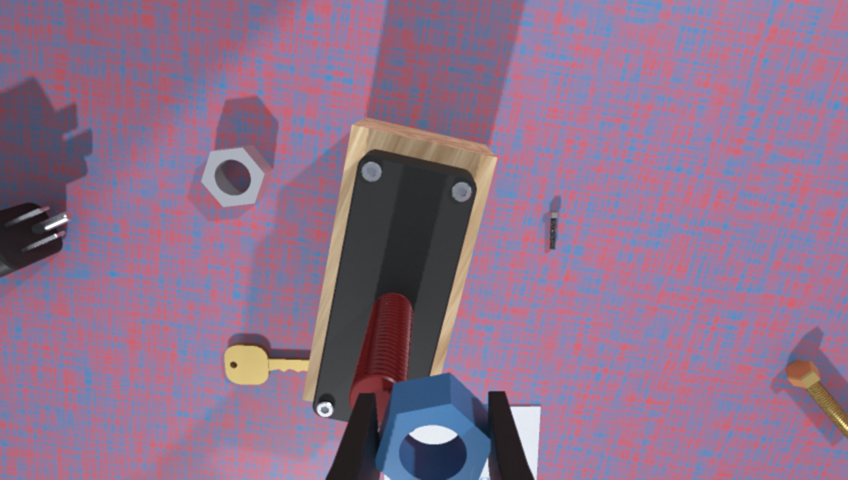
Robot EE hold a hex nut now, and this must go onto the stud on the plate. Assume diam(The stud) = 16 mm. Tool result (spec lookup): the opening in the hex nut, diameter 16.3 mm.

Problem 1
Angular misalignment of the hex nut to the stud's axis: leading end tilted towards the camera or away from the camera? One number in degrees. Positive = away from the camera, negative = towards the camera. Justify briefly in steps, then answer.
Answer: If it were straight, the hex nut would be seen about 35° from end-on
It's seen about 37° from end-on
Its rear end leans 37 - 35 = 2° away from the camera, so its leading end points towards the camera
Final answer: -2
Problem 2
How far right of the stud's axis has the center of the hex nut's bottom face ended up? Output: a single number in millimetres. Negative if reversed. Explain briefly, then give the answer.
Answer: Leading end at x=433, y=418, stud at x=376, y=400
Gap along the axis ≈ 4.9 mm
Pushed straight on, it lands at x=433, y=407
Its miss has a component of 56.9 px right
Scale that way ≈ 3.68 px/mm
Offset = 56.9 / 3.68 = 15.5 mm
Final answer: 15.5
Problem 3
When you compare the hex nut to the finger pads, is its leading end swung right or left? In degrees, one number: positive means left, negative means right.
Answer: 0
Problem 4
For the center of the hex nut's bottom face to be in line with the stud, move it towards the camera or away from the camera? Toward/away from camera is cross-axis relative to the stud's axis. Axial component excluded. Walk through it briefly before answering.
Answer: Leading end at x=433, y=418, stud at x=376, y=400
Gap along the axis ≈ 4.9 mm
Pushed straight on, it lands at x=433, y=407
Its miss has a component of 2.1 px away from the camera
Scale that way ≈ 3.21 px/mm
Offset = 2.1 / 3.21 = 0.7 mm
Final answer: towards
